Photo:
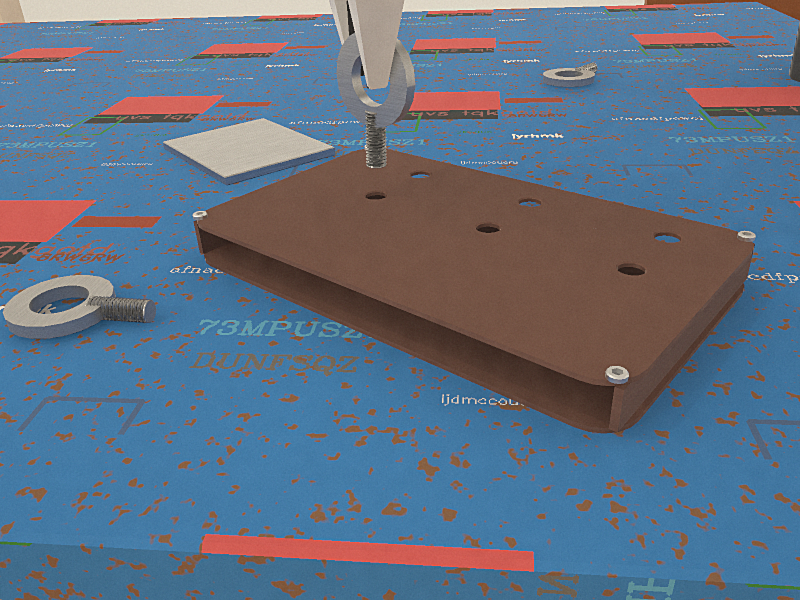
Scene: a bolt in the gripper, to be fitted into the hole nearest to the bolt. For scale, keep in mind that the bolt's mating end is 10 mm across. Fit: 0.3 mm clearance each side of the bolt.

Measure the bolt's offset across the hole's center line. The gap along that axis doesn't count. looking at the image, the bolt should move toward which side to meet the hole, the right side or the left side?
the left side
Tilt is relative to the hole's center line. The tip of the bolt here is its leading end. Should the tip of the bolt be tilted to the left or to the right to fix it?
The tip should be tilted to the right.
